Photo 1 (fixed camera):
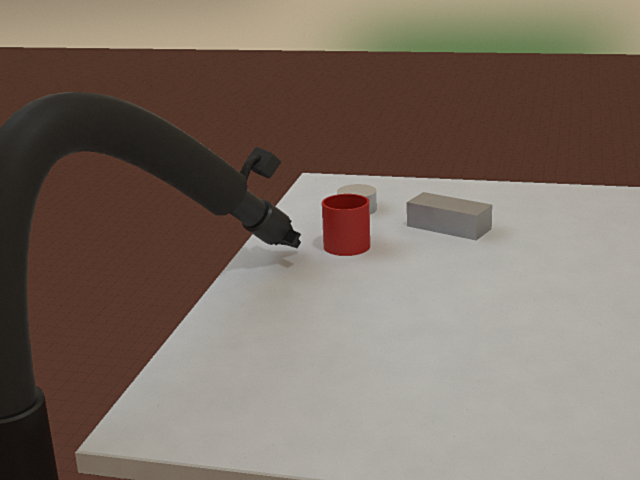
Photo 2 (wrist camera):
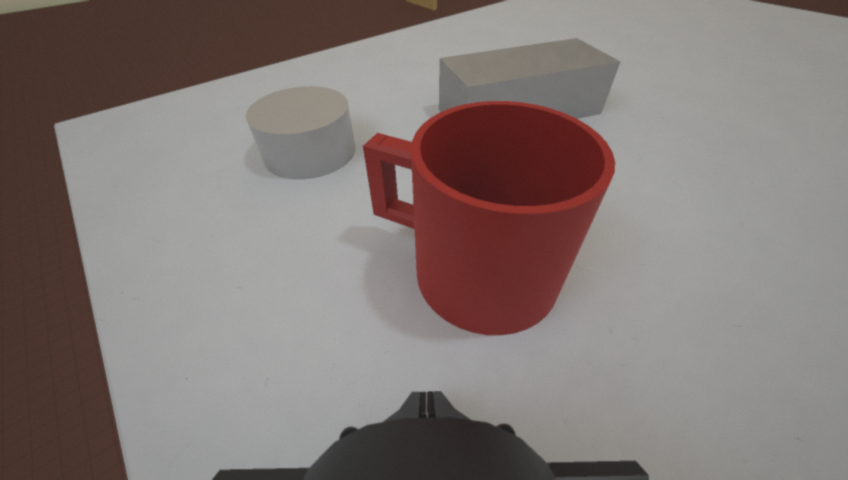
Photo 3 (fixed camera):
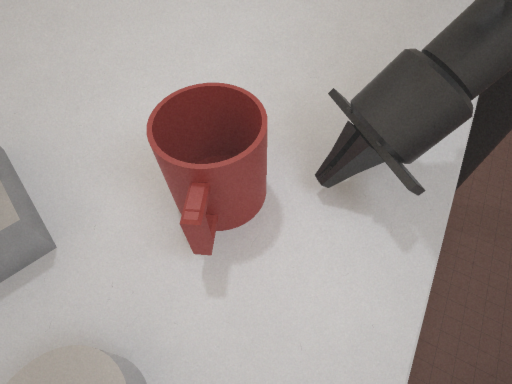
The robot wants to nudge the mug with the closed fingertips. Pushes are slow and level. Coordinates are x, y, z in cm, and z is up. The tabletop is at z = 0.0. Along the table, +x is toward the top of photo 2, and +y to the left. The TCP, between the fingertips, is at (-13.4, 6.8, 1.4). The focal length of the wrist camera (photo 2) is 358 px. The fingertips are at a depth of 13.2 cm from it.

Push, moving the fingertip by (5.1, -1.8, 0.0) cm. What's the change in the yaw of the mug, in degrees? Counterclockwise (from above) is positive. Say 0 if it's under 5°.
0
